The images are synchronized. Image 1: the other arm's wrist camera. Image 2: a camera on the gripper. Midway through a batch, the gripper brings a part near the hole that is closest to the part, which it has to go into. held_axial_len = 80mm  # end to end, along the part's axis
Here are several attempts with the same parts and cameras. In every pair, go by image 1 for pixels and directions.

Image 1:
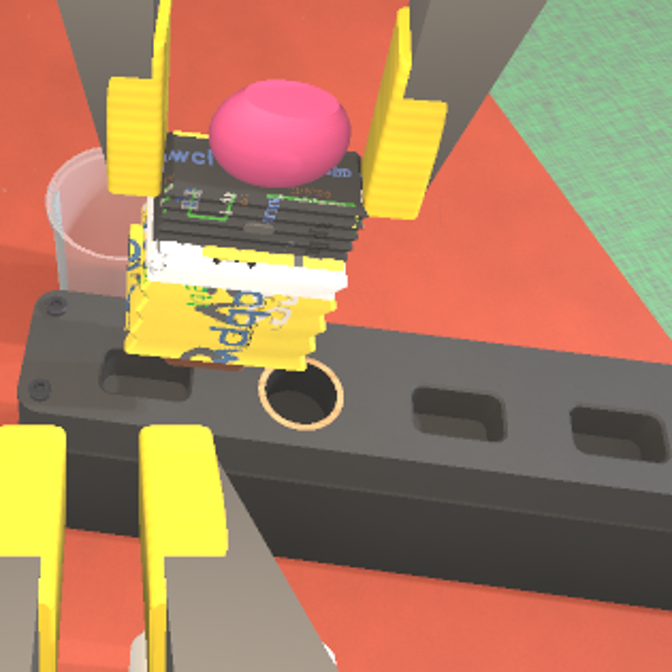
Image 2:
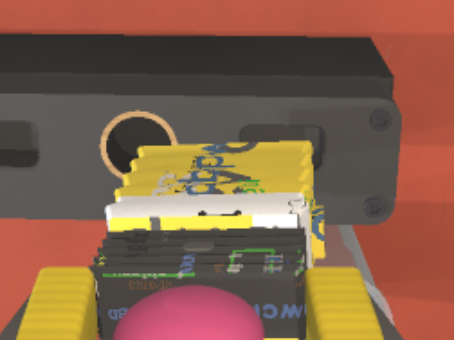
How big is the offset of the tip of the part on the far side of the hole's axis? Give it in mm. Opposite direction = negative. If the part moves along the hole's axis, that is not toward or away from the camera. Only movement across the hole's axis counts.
-1
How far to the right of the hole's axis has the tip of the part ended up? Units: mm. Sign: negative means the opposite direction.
12
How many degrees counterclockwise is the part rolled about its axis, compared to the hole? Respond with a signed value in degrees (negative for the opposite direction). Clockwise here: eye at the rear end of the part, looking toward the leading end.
5
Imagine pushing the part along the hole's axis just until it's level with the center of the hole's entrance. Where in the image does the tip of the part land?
[198, 382]

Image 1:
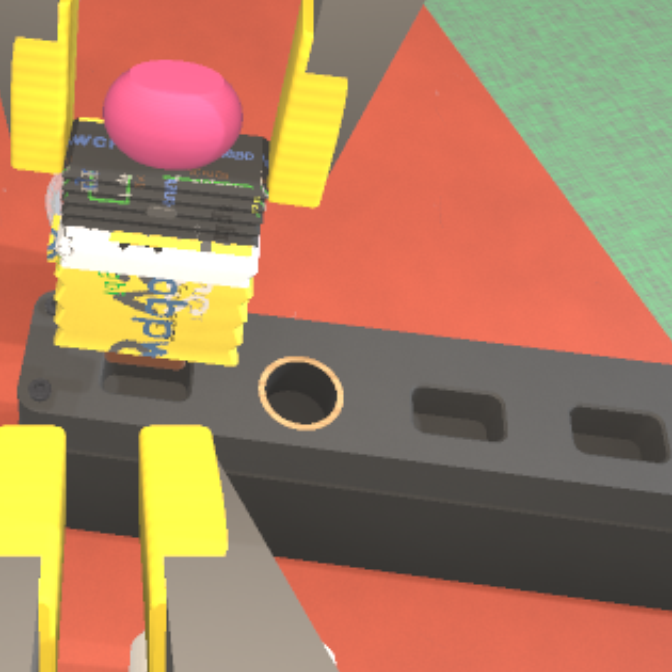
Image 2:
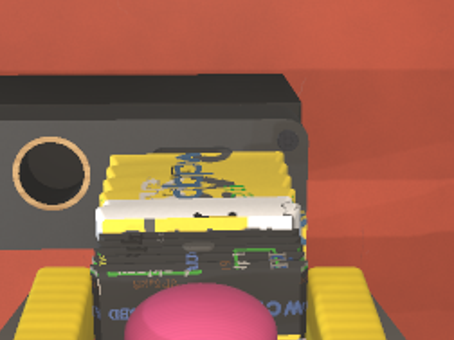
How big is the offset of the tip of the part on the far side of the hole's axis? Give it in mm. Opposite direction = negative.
-3
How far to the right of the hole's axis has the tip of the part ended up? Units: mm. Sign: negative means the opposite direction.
-1
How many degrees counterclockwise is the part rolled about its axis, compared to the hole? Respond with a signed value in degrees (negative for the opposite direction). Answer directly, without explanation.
1
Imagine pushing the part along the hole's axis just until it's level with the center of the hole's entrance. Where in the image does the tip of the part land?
[142, 382]

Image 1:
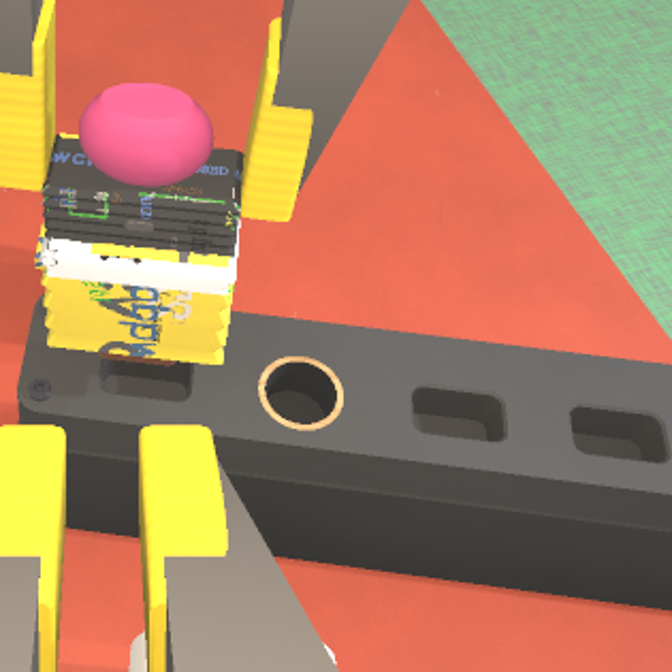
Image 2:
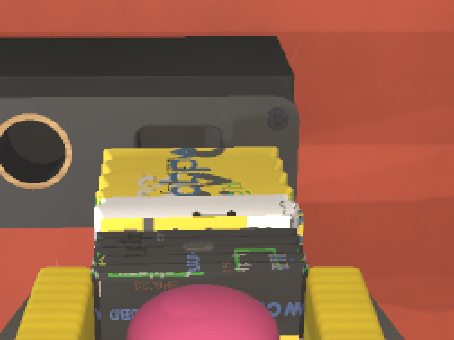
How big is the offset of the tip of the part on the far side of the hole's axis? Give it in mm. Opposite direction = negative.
2
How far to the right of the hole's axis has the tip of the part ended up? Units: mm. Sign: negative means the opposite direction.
-2
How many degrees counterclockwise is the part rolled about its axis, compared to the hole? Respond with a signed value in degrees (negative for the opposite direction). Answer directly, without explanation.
0
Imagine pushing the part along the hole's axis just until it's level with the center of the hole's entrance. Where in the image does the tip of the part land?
[137, 362]

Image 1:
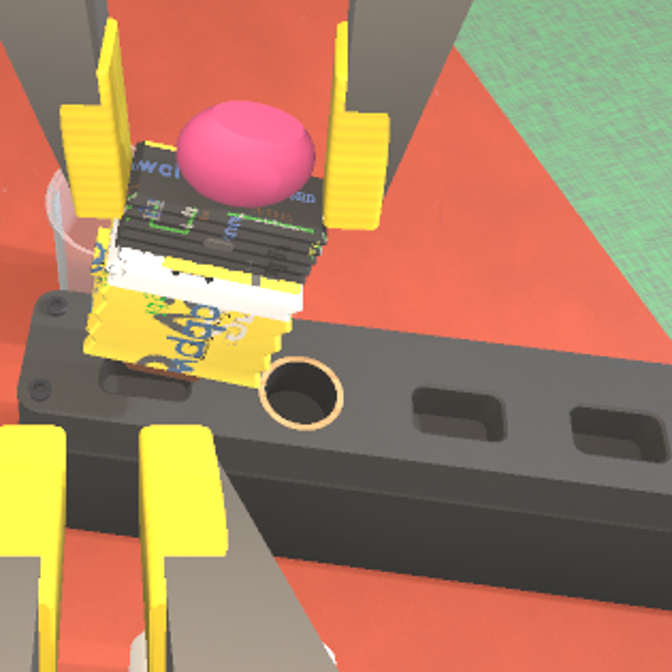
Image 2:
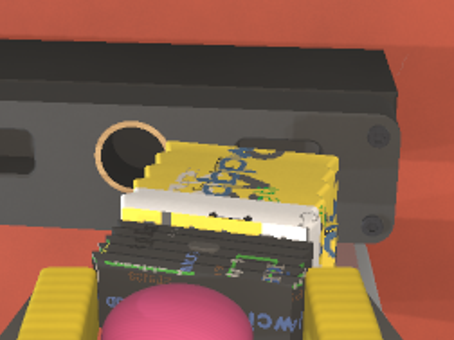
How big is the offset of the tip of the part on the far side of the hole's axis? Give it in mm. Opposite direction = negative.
-2
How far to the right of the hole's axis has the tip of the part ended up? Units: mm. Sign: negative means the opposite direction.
4
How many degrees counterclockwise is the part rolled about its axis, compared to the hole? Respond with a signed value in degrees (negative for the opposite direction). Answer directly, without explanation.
0
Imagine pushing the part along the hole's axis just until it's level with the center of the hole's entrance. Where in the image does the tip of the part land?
[161, 381]

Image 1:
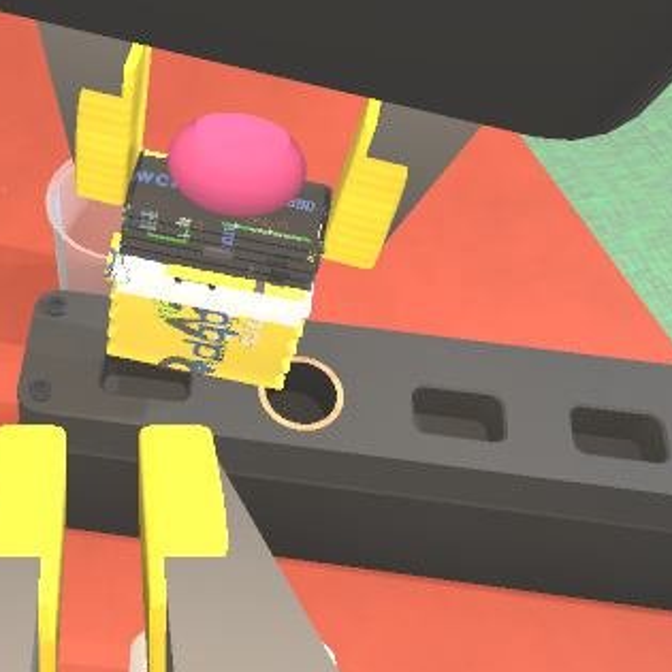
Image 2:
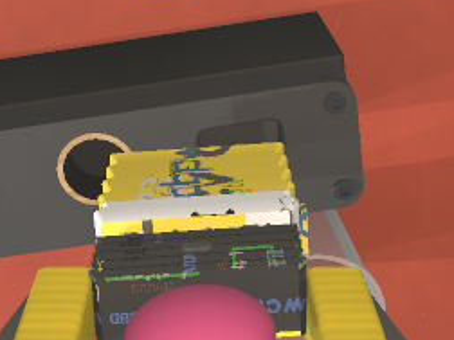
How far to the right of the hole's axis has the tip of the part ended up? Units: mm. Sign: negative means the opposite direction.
11
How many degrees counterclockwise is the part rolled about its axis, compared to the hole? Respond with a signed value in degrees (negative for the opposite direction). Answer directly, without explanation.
-4
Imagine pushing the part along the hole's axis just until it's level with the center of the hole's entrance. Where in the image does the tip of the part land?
[192, 376]
